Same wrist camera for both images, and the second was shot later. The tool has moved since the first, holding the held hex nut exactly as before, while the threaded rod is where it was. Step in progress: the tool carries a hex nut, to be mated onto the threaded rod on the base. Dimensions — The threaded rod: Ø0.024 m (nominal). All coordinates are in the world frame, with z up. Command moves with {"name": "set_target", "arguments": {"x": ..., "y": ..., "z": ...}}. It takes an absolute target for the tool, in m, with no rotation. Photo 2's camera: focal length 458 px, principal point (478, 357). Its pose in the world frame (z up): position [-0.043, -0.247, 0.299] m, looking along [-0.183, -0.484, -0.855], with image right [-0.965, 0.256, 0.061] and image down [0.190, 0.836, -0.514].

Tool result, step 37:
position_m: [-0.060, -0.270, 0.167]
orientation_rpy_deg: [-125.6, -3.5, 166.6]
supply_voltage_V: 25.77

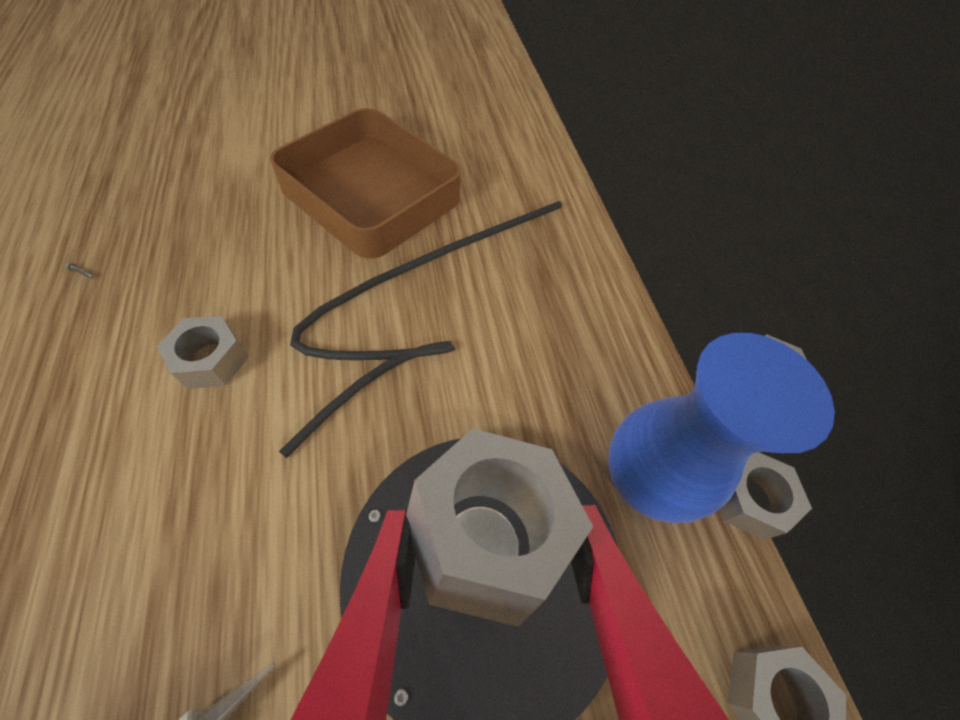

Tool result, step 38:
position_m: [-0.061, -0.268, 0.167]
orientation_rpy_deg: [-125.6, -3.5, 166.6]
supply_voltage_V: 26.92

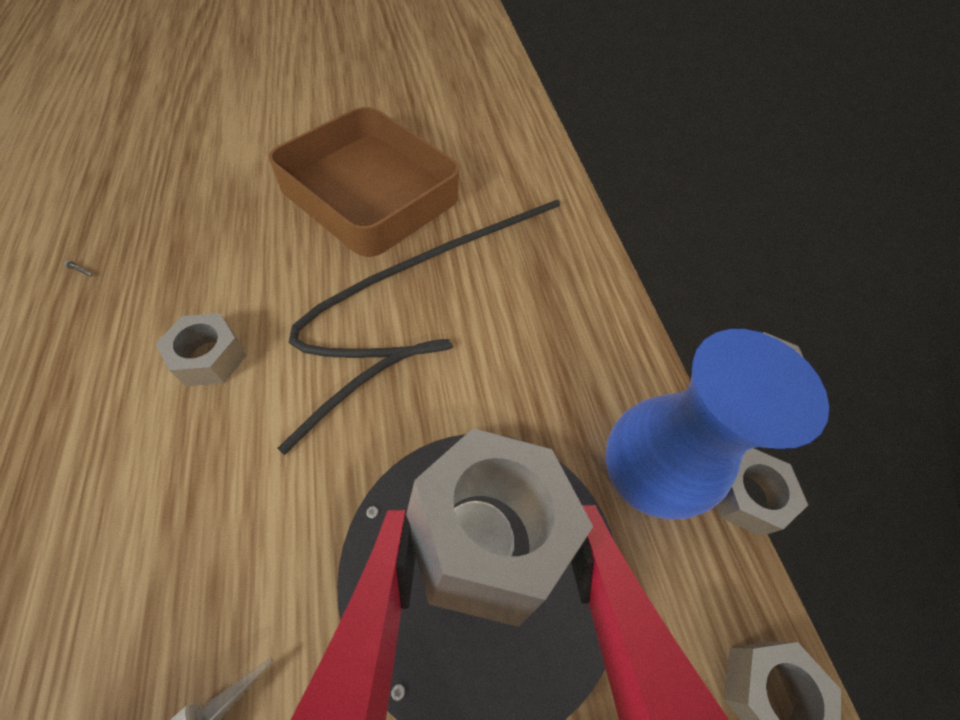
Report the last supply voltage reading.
26.92 V

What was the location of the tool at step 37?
[-0.060, -0.270, 0.167]
